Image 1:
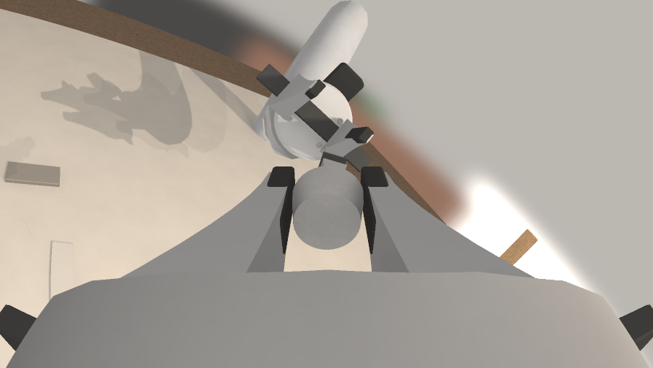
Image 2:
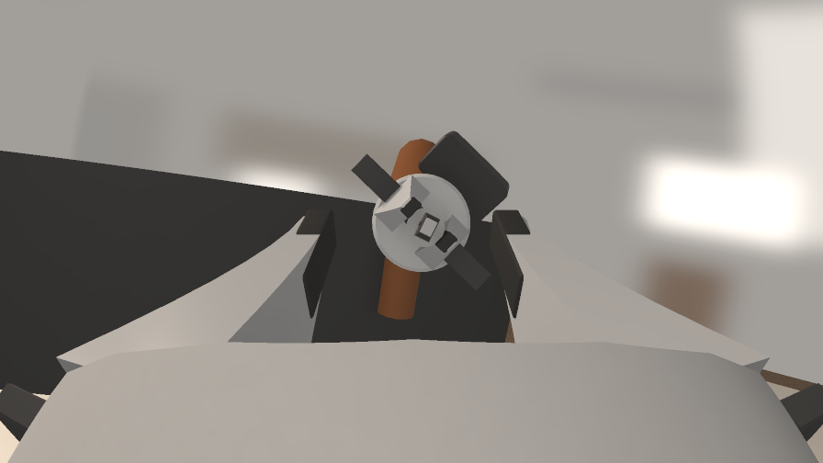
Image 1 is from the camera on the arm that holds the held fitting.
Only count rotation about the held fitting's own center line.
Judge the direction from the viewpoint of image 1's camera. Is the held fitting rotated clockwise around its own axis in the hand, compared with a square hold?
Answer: Yes

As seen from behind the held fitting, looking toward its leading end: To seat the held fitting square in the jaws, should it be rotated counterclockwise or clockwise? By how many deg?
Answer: 17 deg counterclockwise

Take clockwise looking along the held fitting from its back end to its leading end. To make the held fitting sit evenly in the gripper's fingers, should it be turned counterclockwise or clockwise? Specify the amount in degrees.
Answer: 17 deg counterclockwise

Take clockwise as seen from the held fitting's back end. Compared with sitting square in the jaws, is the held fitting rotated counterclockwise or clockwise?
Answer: Clockwise
